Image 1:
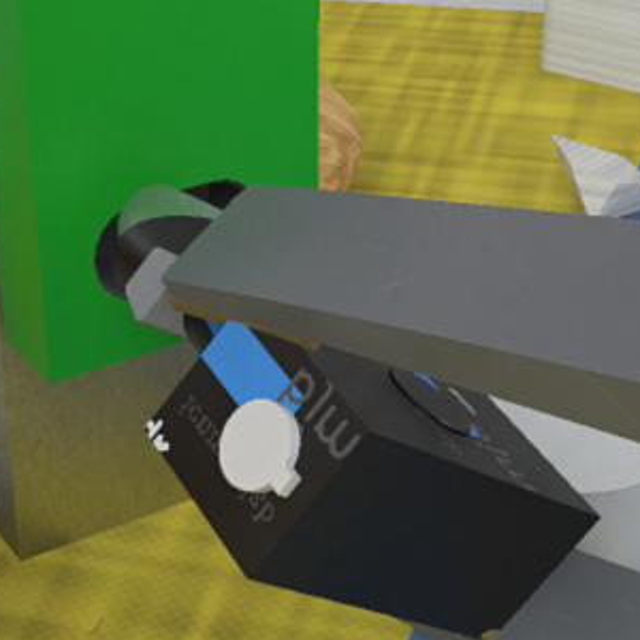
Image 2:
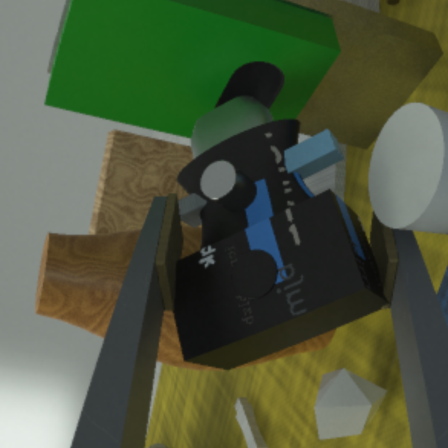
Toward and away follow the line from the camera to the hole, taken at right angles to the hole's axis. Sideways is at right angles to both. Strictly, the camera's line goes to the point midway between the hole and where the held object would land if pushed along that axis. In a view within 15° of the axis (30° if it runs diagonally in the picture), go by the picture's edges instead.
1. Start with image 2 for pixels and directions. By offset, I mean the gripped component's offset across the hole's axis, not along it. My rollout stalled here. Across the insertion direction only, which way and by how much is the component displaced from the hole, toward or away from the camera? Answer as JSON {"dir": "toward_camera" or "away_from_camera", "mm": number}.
{"dir": "away_from_camera", "mm": 1}
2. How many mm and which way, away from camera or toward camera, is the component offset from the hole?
1 mm away from the camera.
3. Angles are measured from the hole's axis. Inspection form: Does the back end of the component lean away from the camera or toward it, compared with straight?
The back end leans 8° away from the camera.
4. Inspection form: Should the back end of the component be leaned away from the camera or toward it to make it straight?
The back end should be leaned 8° toward the camera.
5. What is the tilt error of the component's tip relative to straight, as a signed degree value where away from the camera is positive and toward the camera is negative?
-8°
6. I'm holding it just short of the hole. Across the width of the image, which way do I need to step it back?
To the right.
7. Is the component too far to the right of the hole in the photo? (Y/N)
N
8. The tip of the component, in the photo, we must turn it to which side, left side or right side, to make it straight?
right
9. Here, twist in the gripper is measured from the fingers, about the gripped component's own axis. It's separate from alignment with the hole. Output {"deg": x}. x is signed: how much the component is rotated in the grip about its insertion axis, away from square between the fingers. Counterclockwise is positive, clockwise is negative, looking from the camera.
{"deg": 26}
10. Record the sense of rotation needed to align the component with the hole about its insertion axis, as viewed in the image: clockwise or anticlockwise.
anticlockwise
